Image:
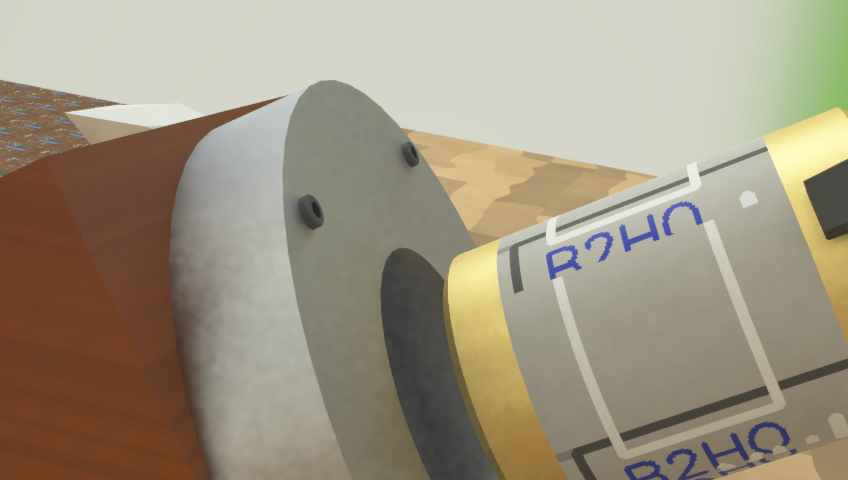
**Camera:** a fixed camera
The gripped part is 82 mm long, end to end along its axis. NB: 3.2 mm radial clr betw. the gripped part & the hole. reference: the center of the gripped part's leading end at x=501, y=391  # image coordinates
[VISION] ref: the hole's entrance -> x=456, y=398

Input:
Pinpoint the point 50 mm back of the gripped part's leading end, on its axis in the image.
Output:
x=740, y=307
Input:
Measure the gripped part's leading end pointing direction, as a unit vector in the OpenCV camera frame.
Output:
[-0.89, 0.36, 0.27]
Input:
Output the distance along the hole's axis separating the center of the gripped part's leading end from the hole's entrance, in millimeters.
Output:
6.9 mm
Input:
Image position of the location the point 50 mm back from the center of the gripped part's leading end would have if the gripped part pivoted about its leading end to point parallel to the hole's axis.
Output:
x=740, y=307
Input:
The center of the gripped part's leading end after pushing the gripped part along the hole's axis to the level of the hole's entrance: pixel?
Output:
x=470, y=401
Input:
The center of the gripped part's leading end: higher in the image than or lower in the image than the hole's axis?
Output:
lower
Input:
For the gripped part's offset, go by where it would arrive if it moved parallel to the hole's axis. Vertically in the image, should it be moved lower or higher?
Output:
Higher
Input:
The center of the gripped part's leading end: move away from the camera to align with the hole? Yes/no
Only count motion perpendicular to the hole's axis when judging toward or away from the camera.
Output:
no
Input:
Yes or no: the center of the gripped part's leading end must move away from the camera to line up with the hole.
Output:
no
